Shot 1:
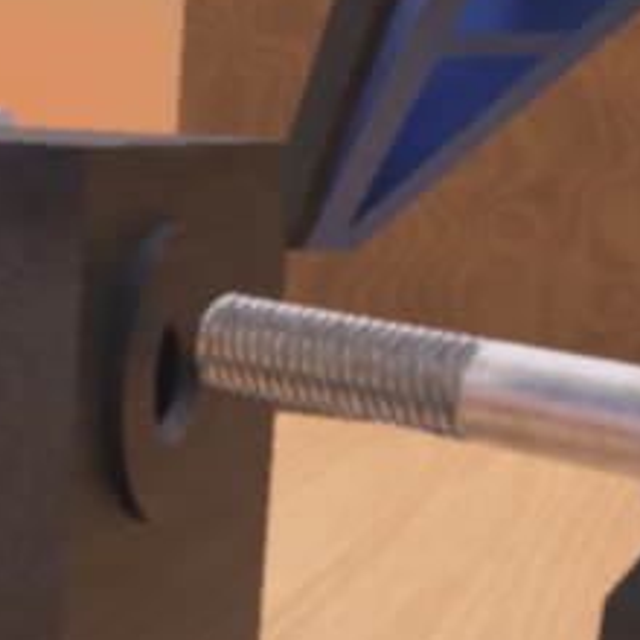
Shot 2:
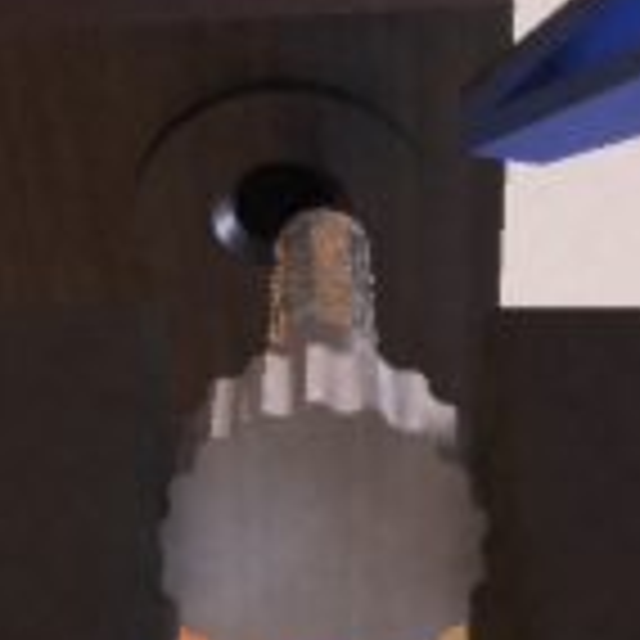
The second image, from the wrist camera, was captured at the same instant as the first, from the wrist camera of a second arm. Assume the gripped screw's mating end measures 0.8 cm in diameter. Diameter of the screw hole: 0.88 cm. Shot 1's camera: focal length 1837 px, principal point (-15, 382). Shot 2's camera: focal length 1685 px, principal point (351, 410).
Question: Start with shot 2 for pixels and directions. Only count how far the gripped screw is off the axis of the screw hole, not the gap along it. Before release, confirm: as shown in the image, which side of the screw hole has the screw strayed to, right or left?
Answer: Right
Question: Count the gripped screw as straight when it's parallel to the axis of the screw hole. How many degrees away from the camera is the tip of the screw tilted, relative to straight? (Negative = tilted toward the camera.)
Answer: 20°
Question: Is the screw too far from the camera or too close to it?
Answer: Too far from the camera, by 1.6 mm.
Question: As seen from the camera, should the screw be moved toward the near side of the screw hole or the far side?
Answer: near
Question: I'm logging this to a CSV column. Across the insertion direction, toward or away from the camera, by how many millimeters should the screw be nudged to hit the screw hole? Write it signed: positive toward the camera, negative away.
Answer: 1.6
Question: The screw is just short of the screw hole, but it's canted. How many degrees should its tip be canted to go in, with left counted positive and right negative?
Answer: +2°
